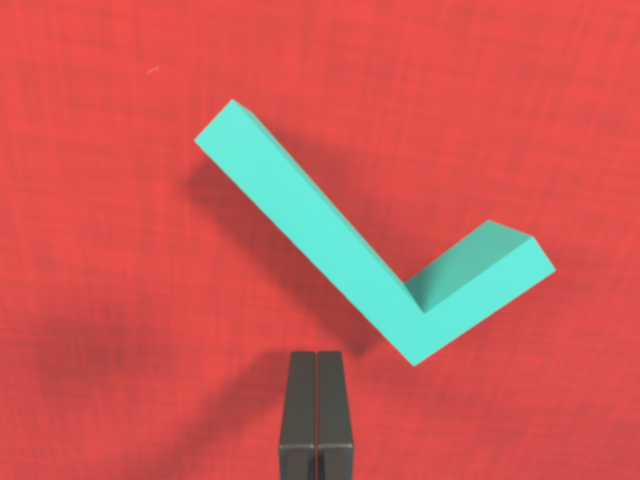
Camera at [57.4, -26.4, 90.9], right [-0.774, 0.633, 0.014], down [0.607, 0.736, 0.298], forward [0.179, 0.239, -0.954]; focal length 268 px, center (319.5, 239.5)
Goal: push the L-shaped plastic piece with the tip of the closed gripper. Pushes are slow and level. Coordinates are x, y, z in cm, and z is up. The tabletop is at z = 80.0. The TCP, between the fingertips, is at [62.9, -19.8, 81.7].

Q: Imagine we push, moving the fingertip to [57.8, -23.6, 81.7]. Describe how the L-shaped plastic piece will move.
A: It slides, and turns clockwise by about 15° (seen from above).

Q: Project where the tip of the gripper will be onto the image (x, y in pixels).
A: [359, 226]

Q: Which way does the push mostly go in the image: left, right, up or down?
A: up
